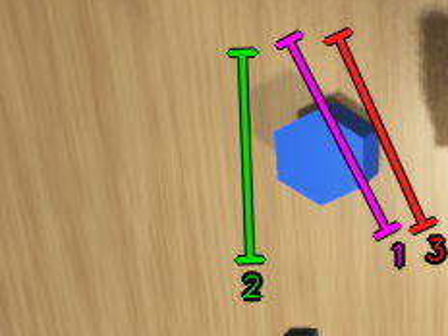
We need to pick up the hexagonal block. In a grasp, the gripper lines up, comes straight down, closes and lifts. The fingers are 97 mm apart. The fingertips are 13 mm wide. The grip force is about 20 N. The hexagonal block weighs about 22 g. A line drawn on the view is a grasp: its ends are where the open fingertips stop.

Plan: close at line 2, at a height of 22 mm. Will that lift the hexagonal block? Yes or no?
No
